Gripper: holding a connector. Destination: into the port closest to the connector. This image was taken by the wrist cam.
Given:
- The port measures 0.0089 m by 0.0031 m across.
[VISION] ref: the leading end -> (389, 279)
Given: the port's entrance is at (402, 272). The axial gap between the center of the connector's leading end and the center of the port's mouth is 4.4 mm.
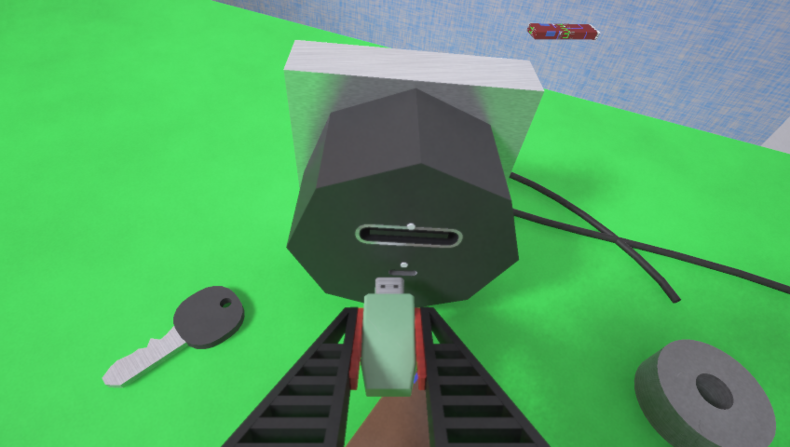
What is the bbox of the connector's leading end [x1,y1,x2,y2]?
[375, 276, 403, 281]
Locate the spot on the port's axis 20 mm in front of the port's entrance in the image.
(403, 333)
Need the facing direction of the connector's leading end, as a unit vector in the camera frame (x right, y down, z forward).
[0.00, -0.75, 0.66]
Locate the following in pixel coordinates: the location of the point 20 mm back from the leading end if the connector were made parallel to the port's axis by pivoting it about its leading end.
(388, 344)
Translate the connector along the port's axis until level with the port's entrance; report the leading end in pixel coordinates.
(389, 266)
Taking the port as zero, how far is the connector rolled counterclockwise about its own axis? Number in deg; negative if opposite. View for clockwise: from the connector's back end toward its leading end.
5
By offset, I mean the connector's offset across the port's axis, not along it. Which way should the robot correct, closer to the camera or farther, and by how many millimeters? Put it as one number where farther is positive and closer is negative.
+3.1 mm
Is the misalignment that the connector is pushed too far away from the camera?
No
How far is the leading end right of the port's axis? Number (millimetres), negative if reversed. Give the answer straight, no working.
-3.9
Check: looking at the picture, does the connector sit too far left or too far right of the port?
Too far left
